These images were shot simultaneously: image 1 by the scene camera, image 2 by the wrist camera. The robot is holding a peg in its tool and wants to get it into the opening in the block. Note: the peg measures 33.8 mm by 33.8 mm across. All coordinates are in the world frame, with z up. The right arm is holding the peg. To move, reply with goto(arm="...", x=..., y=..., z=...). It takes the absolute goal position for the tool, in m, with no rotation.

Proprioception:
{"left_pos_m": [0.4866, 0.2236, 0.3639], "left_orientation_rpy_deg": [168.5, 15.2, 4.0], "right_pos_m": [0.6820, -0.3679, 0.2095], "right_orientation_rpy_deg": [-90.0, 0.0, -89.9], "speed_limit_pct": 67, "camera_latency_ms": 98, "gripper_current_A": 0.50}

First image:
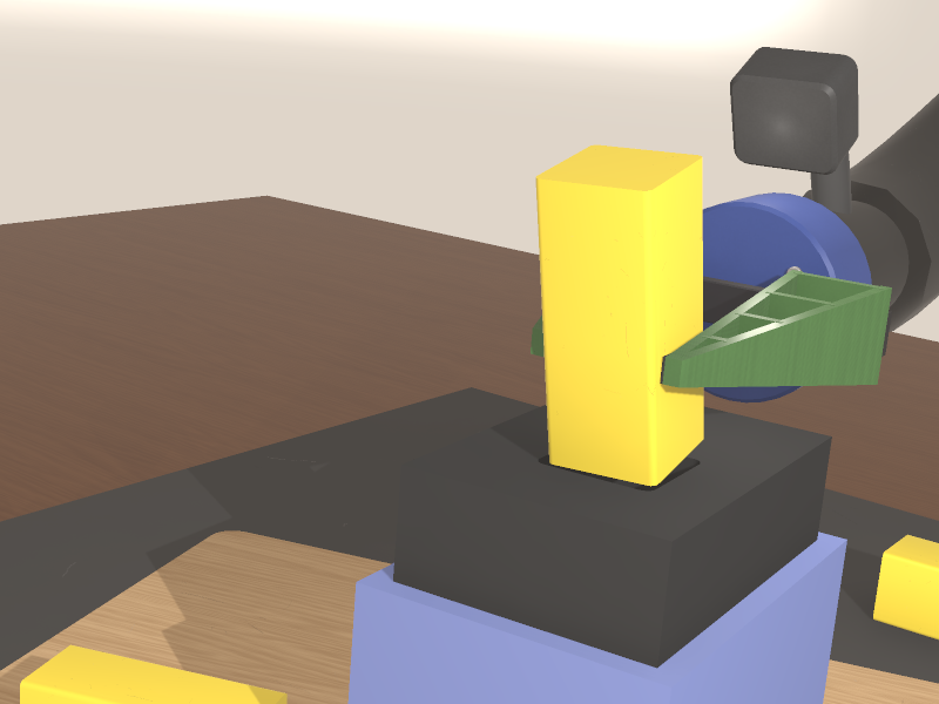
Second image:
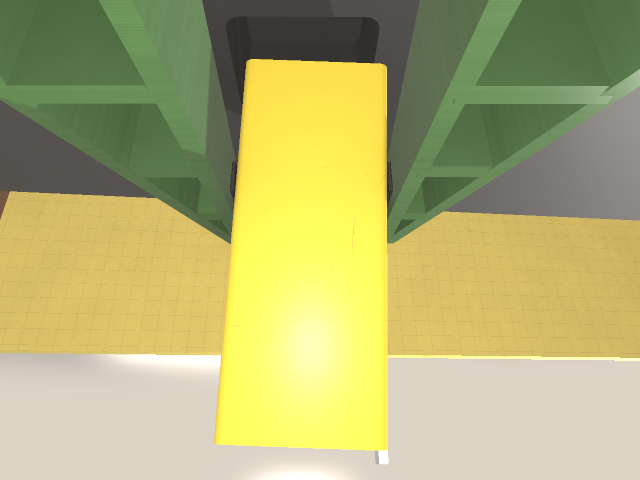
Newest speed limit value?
67%
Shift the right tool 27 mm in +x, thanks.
goto(arm="right", x=0.7090, y=-0.3679, z=0.2095)
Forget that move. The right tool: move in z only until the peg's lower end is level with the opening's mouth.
goto(arm="right", x=0.6820, y=-0.3679, z=0.2044)
